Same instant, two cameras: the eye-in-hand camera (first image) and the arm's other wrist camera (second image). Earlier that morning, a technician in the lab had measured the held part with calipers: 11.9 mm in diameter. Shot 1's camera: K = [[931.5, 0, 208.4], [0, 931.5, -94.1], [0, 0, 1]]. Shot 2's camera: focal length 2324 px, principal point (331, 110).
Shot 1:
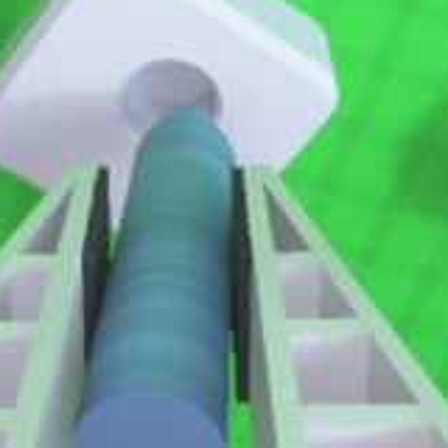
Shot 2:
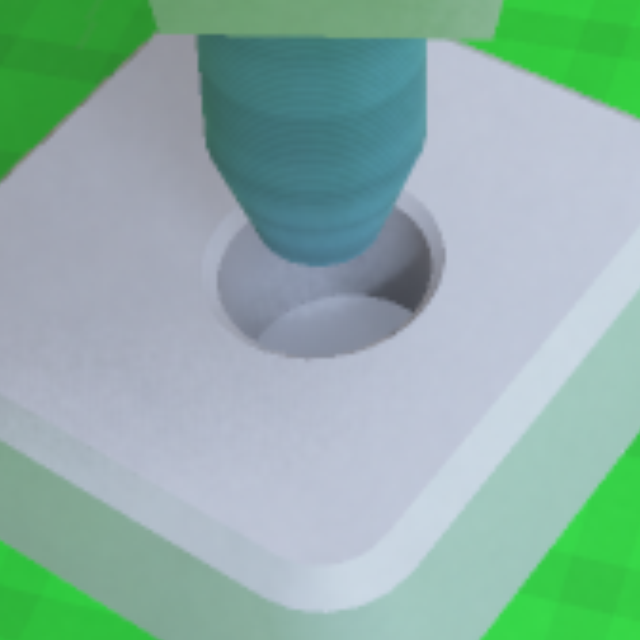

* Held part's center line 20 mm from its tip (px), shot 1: (177, 227)
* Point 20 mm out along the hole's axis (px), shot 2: (278, 15)
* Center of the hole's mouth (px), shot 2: (322, 261)
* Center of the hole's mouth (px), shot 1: (168, 106)

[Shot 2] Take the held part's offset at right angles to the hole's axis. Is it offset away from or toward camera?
Toward

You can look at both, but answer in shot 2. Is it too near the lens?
Yes
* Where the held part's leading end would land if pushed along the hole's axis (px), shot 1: (190, 101)
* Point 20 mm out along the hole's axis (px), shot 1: (159, 203)
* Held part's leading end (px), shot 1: (189, 132)
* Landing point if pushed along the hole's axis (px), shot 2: (333, 299)
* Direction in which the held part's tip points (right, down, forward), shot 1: [0.04, -0.27, 0.96]

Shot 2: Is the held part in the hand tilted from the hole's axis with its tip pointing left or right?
Left

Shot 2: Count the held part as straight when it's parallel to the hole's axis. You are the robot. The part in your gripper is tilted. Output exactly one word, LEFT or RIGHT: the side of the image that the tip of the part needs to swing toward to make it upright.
RIGHT
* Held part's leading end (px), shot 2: (319, 219)
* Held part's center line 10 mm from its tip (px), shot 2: (314, 89)
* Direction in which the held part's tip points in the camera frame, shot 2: [0.02, 0.72, 0.69]
